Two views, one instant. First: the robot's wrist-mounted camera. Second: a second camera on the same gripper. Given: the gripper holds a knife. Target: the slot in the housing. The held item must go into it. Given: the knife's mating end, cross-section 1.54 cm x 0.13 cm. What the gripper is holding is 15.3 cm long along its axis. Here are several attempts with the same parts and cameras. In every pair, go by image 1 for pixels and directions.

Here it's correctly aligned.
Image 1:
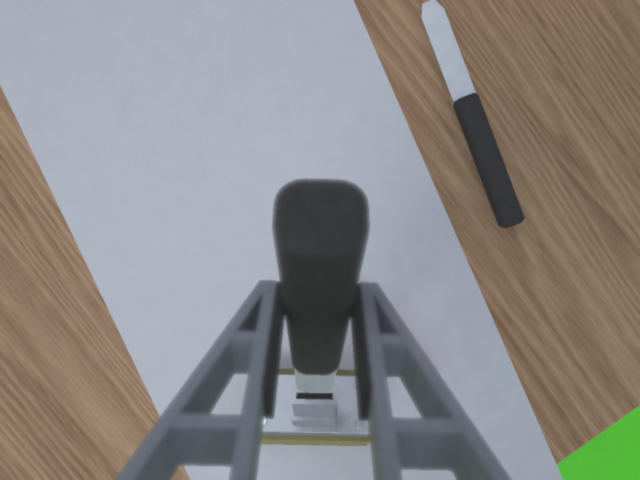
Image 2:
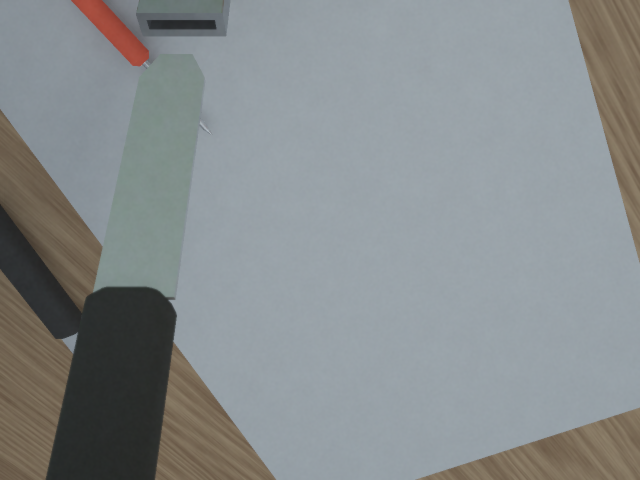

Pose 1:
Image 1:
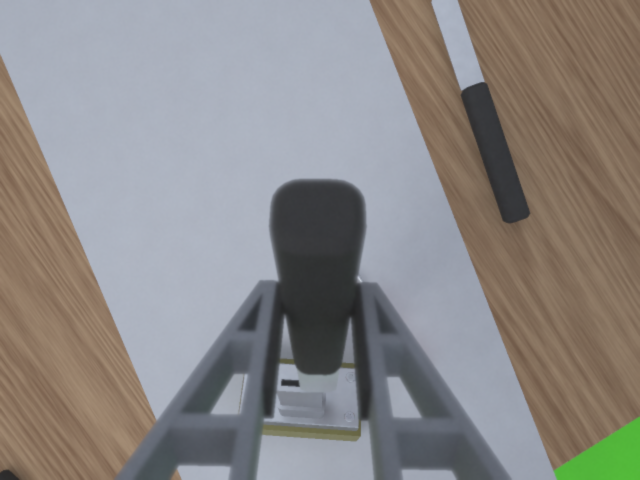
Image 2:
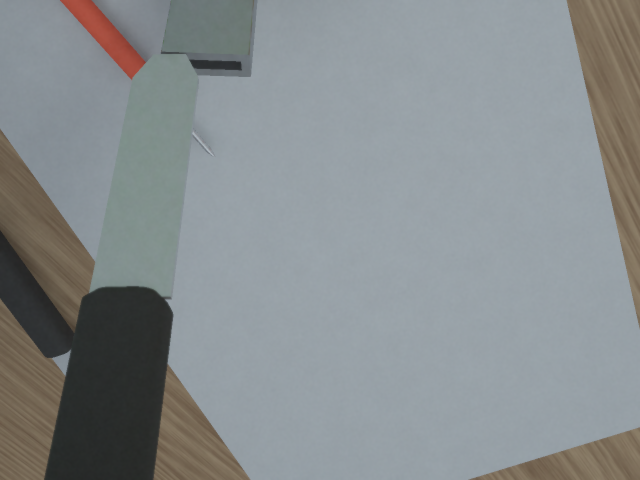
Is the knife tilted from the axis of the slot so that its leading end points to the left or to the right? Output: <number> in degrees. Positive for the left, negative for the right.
-1

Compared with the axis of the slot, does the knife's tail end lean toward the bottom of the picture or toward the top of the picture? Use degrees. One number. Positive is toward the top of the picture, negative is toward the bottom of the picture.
0

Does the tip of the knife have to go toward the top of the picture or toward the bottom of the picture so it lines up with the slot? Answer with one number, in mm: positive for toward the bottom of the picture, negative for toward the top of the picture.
-3.6

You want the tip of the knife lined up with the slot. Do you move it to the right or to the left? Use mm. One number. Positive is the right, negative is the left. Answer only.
-8.3

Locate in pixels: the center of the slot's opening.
(299, 383)

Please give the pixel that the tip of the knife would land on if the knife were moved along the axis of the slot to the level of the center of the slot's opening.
(318, 391)

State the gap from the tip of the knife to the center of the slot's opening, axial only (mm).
0.4

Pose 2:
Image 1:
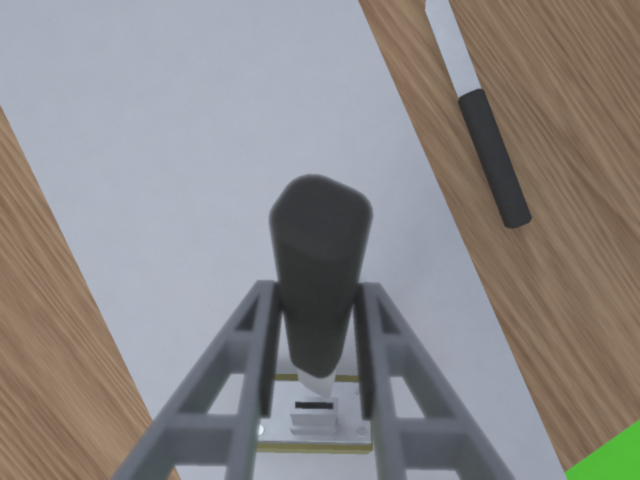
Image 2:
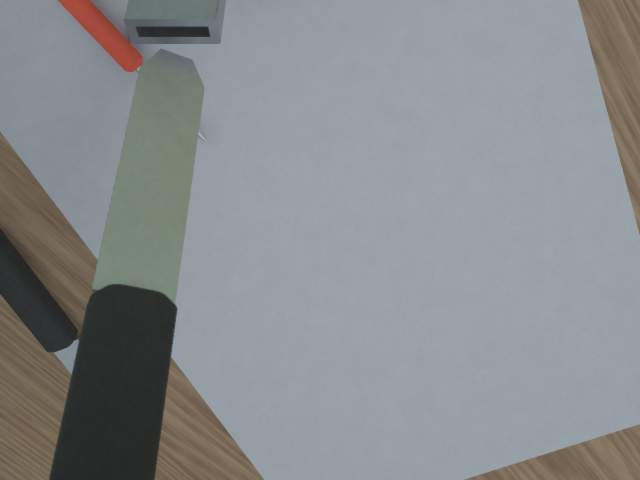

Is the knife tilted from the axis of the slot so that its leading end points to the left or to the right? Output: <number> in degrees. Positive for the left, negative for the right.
0

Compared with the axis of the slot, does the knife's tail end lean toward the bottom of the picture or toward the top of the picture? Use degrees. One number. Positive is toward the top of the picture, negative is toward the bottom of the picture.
0

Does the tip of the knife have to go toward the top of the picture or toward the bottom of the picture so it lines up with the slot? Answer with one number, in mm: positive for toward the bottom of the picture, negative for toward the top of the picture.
+5.6

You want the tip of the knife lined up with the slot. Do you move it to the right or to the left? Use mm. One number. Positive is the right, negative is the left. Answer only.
-0.2

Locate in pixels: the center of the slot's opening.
(314, 405)

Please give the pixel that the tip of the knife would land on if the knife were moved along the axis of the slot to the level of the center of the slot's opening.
(314, 392)

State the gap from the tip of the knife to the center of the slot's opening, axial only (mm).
1.7
